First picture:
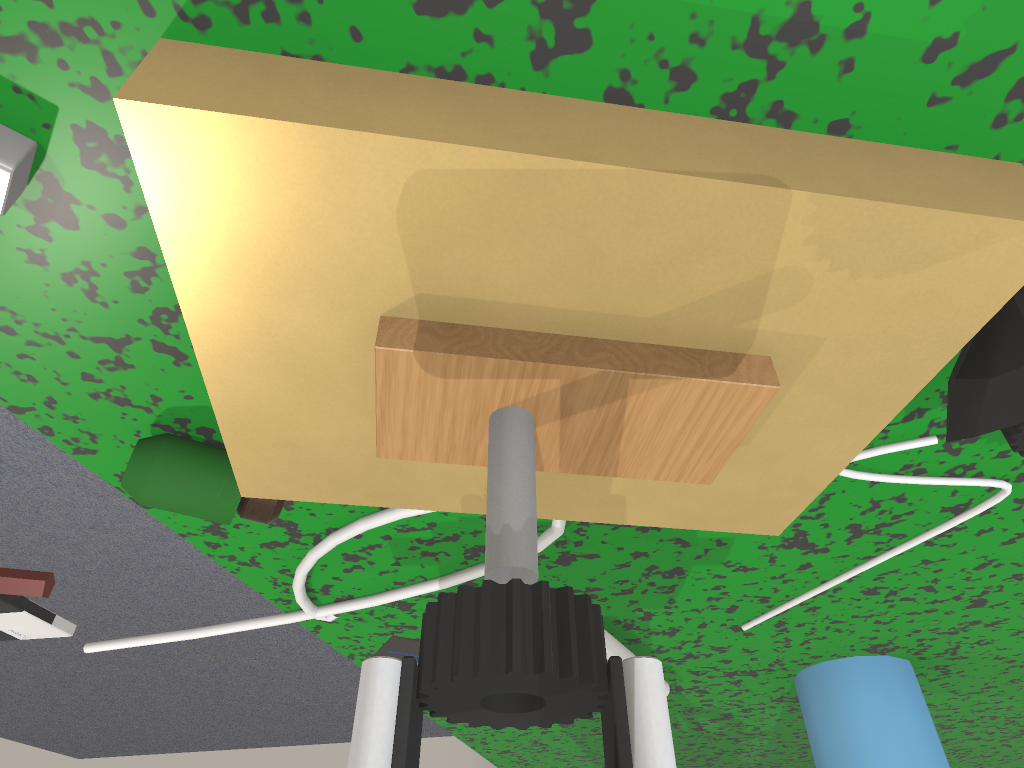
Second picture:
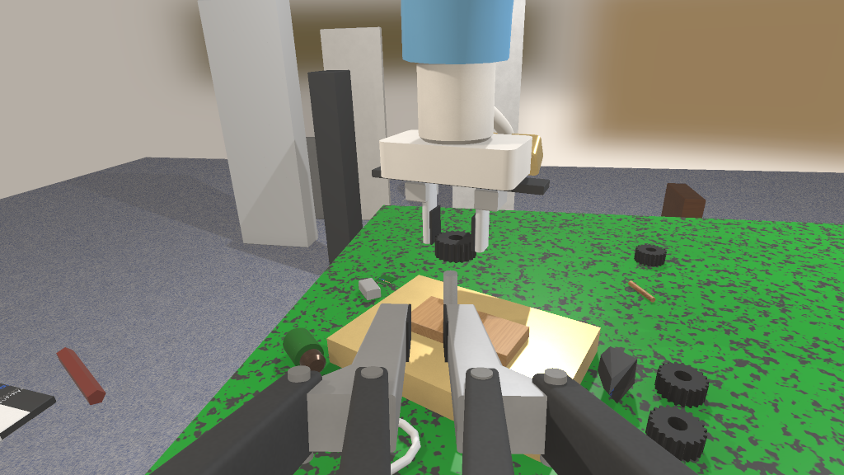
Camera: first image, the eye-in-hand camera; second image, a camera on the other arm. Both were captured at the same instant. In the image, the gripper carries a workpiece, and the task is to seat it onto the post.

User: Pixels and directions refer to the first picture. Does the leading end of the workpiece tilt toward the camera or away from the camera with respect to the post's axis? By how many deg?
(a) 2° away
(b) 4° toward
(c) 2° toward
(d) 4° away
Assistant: a
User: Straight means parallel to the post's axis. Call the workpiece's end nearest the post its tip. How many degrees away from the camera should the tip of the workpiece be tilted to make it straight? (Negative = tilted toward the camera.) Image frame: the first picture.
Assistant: -2°
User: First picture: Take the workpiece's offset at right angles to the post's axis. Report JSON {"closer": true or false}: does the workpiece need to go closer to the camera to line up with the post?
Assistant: {"closer": false}
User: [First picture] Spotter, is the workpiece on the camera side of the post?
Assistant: Yes
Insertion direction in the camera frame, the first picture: [0.00, -0.77, 0.64]
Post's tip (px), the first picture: [511, 578]
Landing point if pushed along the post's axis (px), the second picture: [455, 268]
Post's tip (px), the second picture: [450, 273]
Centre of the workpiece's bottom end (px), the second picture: [455, 254]
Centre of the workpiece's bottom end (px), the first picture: [512, 618]
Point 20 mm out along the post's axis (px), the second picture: [450, 249]
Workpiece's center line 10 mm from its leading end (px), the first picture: [512, 676]
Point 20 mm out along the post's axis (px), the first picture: [511, 682]
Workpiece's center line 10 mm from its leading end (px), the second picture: [455, 242]
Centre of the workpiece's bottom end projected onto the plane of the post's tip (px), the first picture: [512, 556]
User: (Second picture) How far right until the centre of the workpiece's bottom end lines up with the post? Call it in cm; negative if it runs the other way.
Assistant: -0.39
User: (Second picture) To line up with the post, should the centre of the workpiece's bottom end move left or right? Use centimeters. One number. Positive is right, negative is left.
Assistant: -0.39
